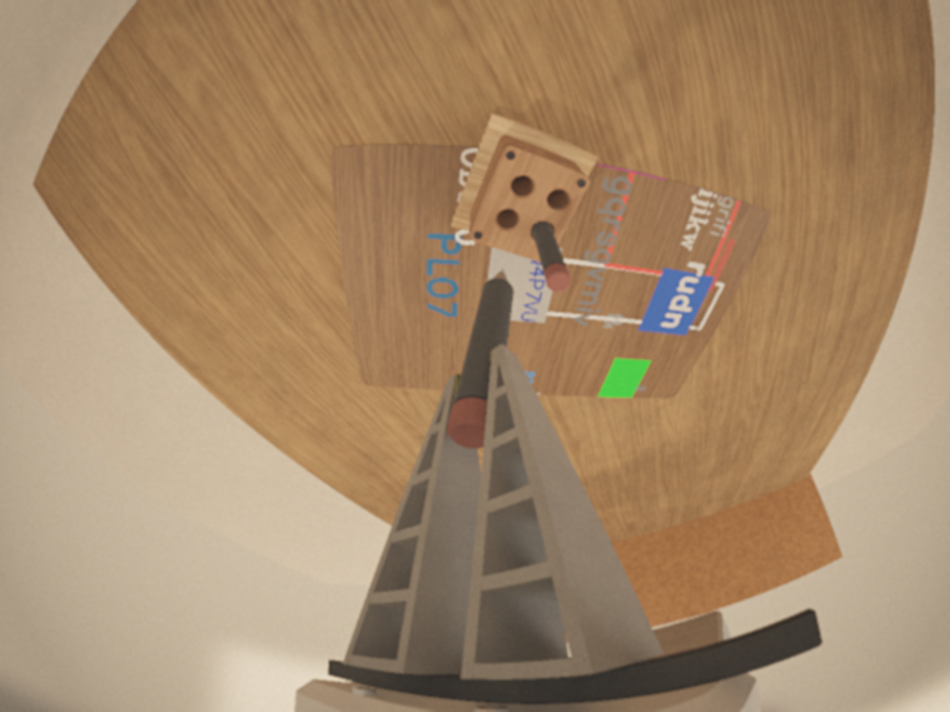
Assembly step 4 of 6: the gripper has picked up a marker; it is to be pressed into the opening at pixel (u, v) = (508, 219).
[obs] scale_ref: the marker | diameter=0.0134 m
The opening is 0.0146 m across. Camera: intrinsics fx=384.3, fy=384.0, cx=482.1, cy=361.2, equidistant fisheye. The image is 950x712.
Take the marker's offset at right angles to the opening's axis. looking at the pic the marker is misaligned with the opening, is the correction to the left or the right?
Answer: to the right
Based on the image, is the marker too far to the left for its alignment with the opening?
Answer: Yes
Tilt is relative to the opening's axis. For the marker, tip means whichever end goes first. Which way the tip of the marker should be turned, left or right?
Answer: It should be turned to the left.
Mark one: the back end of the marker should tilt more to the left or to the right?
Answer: right
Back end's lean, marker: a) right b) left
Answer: b
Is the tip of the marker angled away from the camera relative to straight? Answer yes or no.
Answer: yes
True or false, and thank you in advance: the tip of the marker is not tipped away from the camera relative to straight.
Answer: False
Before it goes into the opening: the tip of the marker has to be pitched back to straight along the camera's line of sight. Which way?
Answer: Toward the lens
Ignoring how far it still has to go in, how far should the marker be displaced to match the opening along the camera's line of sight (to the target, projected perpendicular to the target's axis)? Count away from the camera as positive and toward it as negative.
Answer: +10.3 mm
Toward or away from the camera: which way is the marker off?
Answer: Toward the camera
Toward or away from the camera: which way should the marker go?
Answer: Away from the camera
